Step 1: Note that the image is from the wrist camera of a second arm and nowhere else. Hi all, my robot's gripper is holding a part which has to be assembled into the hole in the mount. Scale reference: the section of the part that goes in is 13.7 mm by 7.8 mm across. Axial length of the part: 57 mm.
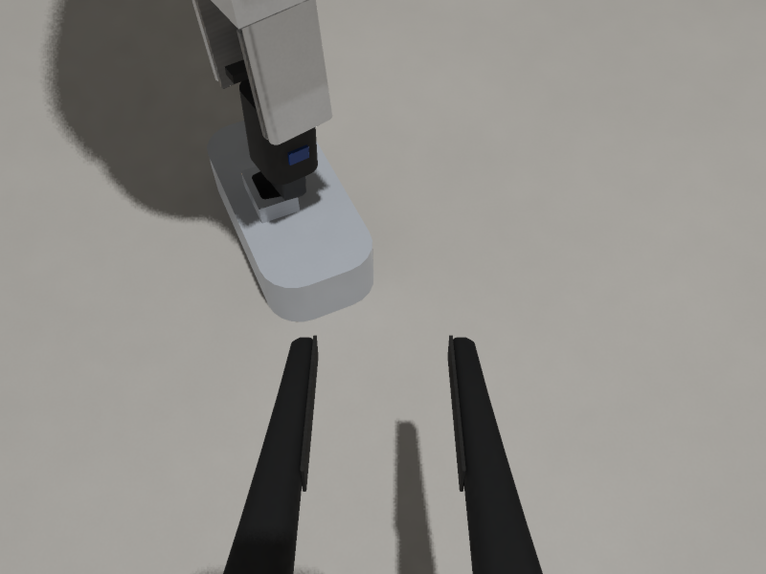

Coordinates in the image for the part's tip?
[286, 188]
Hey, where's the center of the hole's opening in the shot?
[268, 183]
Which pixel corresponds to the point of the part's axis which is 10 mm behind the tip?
[284, 165]
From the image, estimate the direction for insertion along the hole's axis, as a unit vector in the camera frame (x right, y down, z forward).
[0.02, 0.59, 0.81]
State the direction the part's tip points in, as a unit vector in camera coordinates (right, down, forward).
[-0.03, 0.60, 0.80]
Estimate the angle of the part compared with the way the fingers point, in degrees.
5
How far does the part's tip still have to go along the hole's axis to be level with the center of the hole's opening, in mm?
1.0 mm
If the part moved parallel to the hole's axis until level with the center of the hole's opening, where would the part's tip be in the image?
[287, 190]
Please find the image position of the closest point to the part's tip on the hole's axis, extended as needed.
[268, 181]
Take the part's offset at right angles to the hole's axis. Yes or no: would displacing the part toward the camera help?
No
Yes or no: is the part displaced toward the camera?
Yes
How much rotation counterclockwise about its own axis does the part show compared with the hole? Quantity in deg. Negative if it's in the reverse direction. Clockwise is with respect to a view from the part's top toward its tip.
10
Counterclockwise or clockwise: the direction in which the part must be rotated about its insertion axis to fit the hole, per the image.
clockwise
